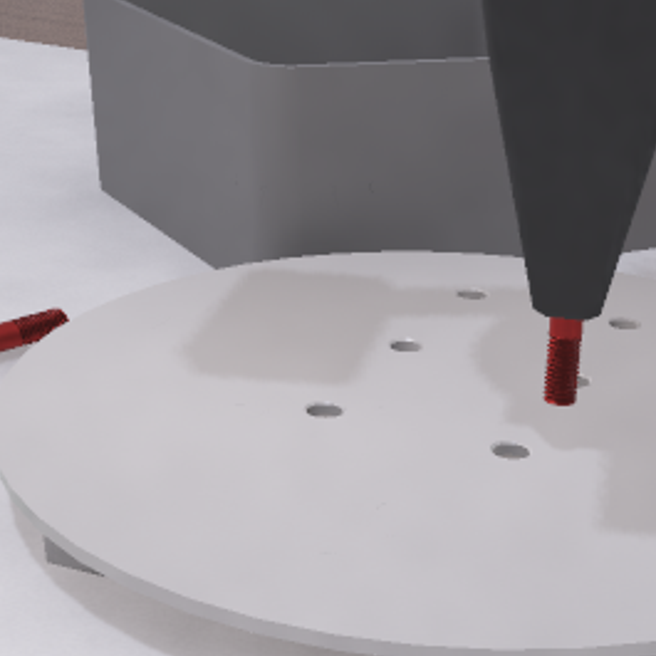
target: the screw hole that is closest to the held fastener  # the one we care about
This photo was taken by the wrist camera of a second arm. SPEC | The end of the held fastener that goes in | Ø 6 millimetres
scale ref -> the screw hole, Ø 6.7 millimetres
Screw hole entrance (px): (511, 449)
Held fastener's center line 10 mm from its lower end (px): (564, 346)
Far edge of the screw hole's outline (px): (512, 441)
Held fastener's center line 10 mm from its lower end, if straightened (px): (563, 348)
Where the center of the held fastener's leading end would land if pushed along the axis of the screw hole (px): (555, 450)
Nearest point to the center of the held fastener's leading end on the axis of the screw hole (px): (514, 400)
